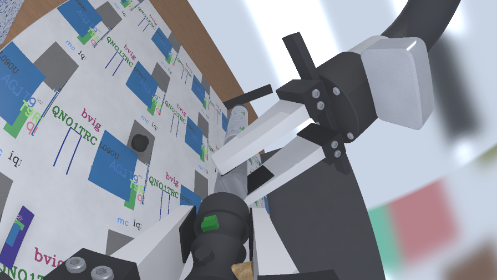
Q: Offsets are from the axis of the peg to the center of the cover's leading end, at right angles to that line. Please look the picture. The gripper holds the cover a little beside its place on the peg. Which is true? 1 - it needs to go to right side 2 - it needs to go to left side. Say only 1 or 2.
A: 1
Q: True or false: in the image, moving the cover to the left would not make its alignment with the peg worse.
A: False
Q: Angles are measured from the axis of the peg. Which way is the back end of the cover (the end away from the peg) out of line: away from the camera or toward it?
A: Toward it
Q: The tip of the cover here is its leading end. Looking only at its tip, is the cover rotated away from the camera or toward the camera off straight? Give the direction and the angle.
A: Away from the camera, 6°
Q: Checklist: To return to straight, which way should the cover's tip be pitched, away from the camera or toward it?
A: The tip should be pitched 6° toward the camera.
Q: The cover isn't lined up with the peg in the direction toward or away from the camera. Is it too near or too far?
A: Too far
